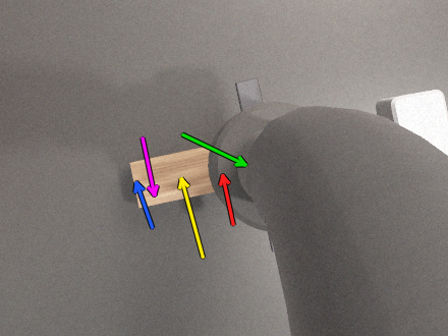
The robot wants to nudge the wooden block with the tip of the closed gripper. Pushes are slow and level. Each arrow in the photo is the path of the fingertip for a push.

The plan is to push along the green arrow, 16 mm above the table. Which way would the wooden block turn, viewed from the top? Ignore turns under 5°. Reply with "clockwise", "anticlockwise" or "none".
clockwise
